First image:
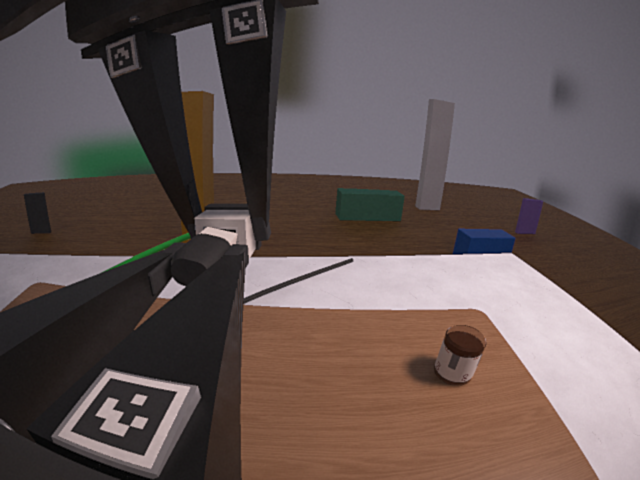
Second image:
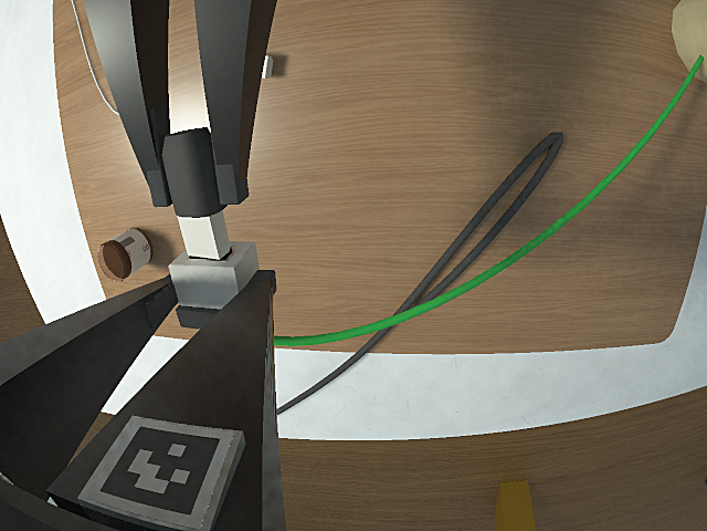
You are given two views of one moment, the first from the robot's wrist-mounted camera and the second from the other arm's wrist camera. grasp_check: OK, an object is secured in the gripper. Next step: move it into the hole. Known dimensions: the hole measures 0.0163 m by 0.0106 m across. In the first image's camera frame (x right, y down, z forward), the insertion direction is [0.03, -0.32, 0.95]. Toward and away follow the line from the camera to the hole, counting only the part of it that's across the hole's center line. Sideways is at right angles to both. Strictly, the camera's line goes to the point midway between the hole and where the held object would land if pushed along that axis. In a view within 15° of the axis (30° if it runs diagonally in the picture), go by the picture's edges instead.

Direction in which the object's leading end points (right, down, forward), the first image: [-0.01, -0.29, 0.96]
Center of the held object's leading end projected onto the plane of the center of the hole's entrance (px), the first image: [221, 239]
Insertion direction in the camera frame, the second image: [0.02, 0.88, 0.47]
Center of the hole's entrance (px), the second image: [212, 252]
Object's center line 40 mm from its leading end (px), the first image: [194, 269]

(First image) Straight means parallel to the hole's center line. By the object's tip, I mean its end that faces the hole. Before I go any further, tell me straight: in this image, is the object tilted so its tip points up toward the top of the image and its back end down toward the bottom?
No
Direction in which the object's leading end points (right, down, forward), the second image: [0.06, 0.87, 0.49]
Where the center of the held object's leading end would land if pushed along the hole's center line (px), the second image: [211, 252]

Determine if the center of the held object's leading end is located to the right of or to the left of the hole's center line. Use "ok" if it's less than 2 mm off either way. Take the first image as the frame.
ok
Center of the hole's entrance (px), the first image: [221, 239]

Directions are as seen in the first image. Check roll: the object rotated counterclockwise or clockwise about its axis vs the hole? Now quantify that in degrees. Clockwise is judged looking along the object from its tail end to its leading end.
Clockwise, 13°

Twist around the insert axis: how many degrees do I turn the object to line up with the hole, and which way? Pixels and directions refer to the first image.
13°, counterclockwise
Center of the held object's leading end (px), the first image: [221, 239]
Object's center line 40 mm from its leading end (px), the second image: [188, 145]
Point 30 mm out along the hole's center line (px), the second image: [198, 174]
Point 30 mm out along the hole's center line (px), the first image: [199, 261]
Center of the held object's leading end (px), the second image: [211, 251]
